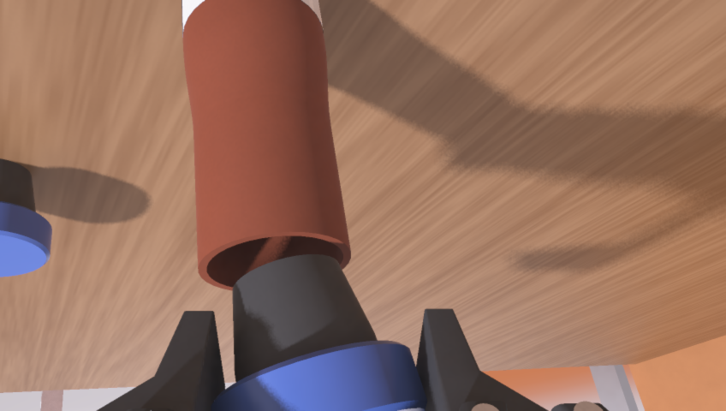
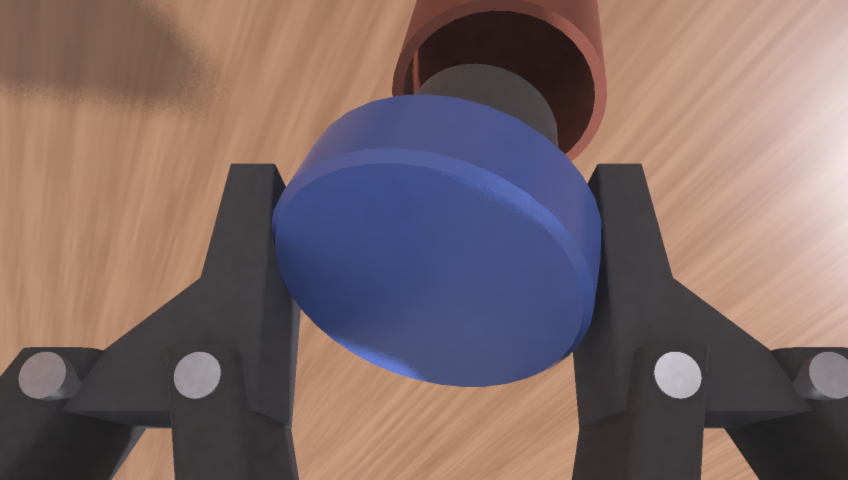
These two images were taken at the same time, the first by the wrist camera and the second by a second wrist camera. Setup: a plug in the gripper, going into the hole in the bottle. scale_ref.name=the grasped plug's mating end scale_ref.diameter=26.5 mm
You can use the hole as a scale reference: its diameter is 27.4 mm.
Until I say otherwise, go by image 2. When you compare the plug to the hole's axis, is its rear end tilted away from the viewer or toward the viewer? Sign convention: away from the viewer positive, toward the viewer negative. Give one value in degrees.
1
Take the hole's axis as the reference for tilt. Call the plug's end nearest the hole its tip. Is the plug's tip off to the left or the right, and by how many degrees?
The right, 8°
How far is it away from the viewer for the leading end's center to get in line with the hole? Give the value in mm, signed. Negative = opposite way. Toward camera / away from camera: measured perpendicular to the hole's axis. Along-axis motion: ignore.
-2.4
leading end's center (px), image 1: (286, 279)
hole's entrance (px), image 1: (276, 265)
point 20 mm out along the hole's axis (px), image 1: (285, 363)
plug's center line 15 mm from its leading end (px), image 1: (305, 353)
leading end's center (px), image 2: (481, 131)
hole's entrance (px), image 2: (497, 101)
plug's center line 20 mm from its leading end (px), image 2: (447, 224)
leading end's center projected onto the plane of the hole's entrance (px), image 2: (483, 115)
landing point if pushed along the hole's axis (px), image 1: (284, 259)
